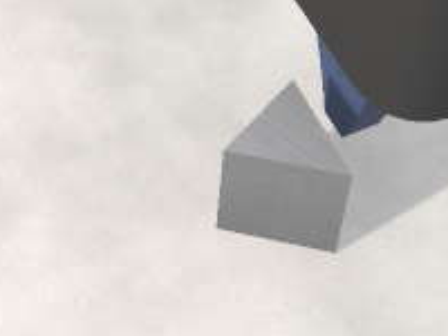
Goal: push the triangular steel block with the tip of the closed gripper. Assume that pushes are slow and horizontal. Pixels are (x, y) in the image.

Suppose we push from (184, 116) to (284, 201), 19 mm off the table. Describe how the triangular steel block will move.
It slides, and turns counterclockwise by about 55° (seen from above).
